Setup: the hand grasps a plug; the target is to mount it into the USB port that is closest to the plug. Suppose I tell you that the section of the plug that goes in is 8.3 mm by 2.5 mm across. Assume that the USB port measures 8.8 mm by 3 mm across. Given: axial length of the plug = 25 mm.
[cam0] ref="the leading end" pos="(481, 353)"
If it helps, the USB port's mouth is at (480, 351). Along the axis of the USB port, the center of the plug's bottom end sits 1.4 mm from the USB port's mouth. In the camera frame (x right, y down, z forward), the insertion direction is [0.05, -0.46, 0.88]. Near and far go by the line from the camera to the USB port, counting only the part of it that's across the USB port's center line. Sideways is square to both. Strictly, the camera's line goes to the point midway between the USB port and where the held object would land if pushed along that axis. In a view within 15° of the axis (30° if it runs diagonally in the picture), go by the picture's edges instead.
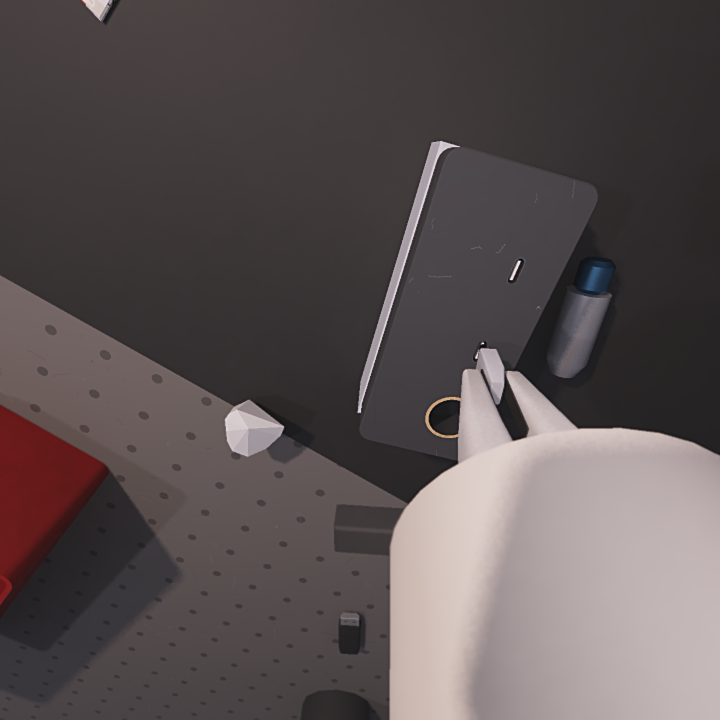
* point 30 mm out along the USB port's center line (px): (501, 396)
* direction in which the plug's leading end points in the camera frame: [0.08, -0.52, 0.85]
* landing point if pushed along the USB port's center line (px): (480, 351)

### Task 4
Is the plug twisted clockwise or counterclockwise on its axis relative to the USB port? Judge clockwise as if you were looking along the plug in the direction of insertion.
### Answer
counterclockwise

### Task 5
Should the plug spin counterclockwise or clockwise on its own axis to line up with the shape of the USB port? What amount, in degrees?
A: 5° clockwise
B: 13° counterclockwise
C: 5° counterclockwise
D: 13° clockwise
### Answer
D

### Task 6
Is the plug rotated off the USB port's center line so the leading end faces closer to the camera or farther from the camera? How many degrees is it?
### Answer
closer, 2°

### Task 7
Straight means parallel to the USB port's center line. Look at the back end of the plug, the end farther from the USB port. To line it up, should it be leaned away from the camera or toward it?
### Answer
Toward it

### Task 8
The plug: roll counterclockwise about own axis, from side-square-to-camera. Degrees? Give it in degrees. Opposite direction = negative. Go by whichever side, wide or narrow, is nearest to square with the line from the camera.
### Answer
-26

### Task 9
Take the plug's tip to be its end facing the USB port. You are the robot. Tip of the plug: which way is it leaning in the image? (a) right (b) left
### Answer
a

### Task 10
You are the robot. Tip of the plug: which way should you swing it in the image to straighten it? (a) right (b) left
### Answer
b
